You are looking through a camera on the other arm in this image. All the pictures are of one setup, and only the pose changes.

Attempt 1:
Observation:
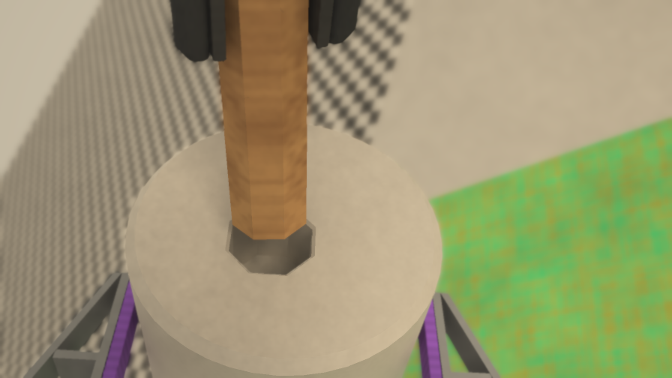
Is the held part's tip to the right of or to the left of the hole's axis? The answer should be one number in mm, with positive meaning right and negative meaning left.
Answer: 0
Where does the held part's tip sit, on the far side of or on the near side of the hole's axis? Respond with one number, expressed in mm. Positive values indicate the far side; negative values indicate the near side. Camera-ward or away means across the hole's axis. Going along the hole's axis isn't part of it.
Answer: 1
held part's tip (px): (269, 213)
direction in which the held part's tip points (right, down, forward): [-0.04, 0.76, 0.65]
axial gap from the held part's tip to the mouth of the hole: 5 mm

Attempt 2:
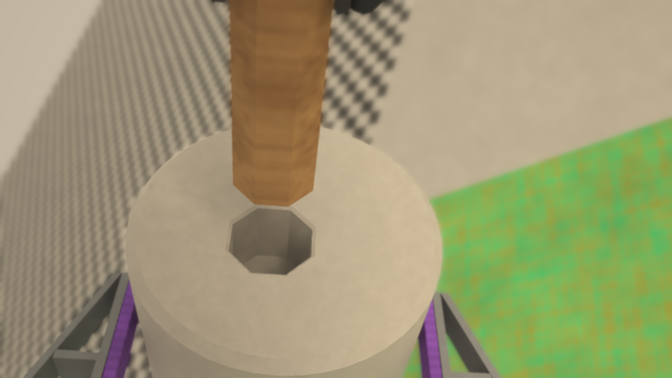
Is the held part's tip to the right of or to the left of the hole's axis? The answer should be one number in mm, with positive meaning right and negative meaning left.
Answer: 0
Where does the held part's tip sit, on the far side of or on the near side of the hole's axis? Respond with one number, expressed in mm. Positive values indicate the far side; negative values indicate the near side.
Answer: 0
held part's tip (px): (274, 175)
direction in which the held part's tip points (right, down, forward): [-0.10, 0.66, 0.74]
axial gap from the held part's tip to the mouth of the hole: 16 mm
